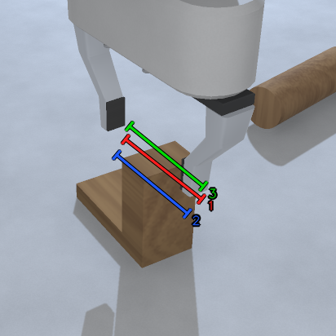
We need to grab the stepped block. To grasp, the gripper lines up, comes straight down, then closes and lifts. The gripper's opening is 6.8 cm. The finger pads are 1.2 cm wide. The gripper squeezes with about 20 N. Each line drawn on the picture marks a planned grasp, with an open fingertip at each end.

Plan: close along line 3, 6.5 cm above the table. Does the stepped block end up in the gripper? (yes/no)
no
